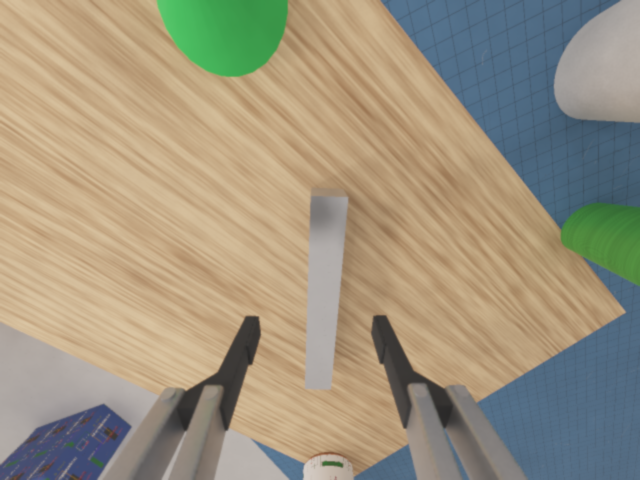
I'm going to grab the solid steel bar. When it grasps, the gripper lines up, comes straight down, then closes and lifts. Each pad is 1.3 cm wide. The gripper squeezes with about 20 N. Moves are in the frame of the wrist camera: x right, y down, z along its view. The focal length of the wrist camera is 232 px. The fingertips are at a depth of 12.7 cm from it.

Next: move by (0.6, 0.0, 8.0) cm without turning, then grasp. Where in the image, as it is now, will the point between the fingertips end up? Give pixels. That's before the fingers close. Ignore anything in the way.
(324, 292)

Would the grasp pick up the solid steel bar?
Yes

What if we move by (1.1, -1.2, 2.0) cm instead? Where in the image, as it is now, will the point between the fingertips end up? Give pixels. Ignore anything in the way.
(334, 295)

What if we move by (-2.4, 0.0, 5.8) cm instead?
(286, 298)
